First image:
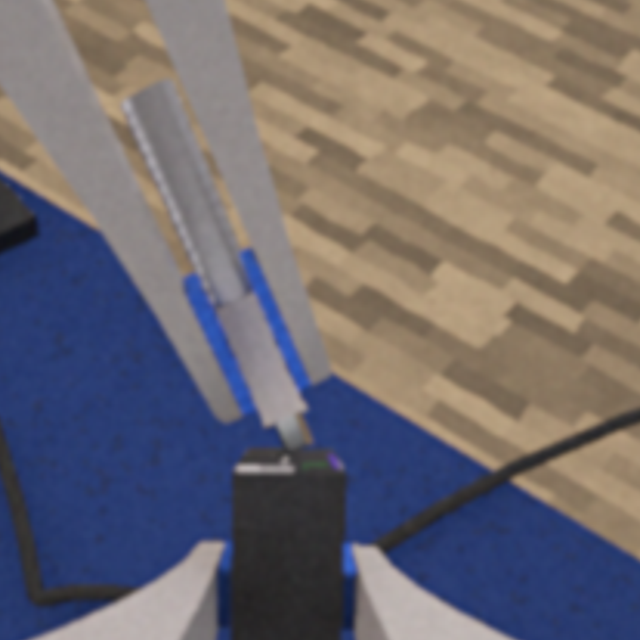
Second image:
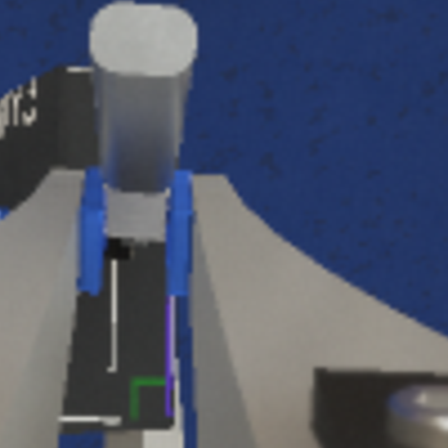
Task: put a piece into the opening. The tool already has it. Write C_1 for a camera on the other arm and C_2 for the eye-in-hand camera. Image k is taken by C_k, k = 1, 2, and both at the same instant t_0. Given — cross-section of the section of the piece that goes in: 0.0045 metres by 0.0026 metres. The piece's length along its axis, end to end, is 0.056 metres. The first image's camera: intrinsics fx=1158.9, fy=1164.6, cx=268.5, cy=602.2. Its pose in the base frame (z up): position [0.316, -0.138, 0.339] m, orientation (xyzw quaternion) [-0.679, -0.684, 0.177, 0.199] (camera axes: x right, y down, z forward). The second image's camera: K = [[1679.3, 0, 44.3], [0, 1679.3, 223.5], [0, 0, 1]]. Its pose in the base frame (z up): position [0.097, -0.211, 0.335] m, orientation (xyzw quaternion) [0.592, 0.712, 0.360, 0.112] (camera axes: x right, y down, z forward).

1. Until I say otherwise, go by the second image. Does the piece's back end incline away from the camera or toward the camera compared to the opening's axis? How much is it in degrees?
21 deg toward
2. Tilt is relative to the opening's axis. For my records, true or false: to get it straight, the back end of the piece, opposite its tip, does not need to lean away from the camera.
False
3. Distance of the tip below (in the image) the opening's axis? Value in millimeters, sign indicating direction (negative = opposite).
-0.7
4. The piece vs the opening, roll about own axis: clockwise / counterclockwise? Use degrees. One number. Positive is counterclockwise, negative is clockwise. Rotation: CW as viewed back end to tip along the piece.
-6
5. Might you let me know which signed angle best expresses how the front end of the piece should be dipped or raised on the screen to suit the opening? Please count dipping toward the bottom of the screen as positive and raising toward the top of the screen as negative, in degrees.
-15°
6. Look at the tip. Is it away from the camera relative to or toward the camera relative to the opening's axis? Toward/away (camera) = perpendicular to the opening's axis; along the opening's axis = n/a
away
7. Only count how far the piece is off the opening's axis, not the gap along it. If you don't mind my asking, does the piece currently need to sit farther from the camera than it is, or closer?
closer
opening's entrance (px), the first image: (287, 456)
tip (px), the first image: (299, 448)
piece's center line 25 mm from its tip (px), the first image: (232, 293)
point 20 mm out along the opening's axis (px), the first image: (290, 318)
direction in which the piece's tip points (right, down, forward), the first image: [0.40, 0.92, 0.04]
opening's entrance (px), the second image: (117, 245)
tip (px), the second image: (135, 233)
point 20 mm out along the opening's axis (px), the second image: (199, 222)
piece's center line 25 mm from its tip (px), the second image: (138, 163)
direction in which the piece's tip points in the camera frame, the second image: [0.04, 0.29, 0.96]
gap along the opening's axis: 1.1 mm
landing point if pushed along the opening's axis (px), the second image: (131, 234)
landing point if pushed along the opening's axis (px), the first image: (299, 456)
